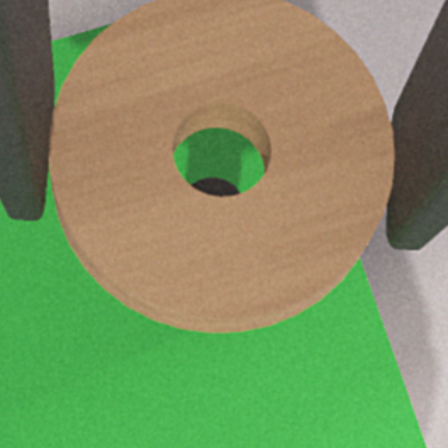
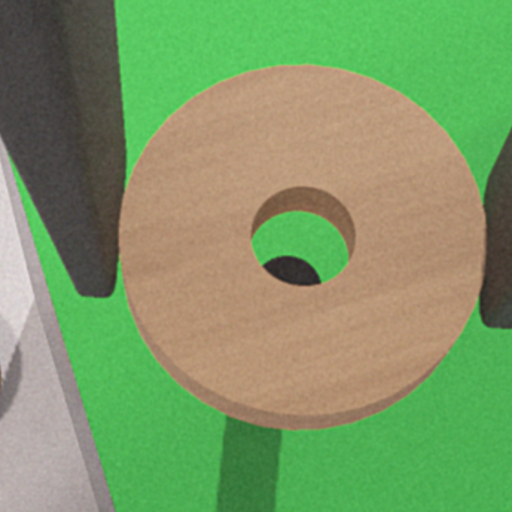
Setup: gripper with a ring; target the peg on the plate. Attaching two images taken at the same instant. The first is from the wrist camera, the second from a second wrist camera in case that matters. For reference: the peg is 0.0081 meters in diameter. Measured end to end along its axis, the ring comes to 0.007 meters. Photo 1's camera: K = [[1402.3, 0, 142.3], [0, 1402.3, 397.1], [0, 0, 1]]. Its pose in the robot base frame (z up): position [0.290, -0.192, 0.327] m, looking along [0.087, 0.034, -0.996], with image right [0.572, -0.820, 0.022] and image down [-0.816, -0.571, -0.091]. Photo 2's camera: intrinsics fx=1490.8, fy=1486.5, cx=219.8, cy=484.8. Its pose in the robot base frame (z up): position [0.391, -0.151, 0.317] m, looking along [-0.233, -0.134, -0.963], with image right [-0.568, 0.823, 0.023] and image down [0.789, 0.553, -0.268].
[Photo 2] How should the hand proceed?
It's lined up and straight, so guide it straight on.
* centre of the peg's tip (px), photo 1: (212, 207)
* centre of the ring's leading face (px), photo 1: (216, 172)
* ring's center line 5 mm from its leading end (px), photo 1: (220, 156)
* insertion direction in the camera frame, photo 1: [0.01, 0.19, 0.98]
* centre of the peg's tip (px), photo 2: (288, 287)
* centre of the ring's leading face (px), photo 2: (298, 259)
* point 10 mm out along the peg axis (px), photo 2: (297, 259)
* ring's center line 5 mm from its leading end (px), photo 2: (301, 243)
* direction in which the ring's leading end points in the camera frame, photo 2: [-0.02, 0.18, 0.98]
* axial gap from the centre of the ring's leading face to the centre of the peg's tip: 11.2 mm
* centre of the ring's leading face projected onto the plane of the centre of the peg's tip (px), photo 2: (287, 290)
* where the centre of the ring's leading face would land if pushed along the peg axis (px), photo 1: (212, 204)
